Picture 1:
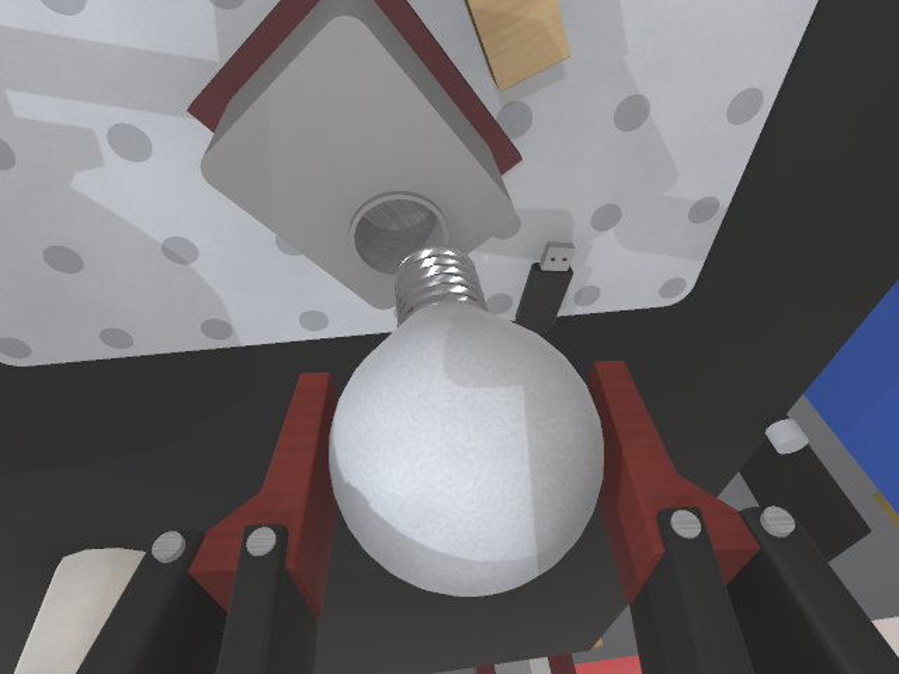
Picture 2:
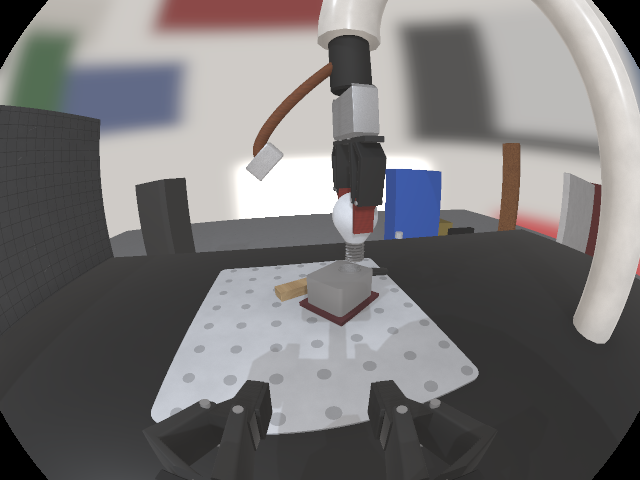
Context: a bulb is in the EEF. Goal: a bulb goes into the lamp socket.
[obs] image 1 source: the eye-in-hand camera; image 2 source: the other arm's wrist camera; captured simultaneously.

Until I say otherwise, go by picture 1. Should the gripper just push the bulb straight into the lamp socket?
No. Shift the bulb 9 mm left and 10 mm to the near side. Then guide it straight in.
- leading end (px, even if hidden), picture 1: (435, 277)
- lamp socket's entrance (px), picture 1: (399, 239)
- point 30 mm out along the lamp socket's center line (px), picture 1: (406, 305)
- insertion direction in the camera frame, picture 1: [-0.13, -0.70, 0.70]
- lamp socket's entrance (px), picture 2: (349, 267)
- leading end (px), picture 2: (354, 259)
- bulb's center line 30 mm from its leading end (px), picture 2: (355, 237)
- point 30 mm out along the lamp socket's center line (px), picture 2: (350, 246)
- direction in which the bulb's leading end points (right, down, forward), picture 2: [0.03, 0.96, 0.28]
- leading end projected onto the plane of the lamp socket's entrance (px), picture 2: (354, 264)
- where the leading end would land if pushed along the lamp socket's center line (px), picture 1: (433, 262)
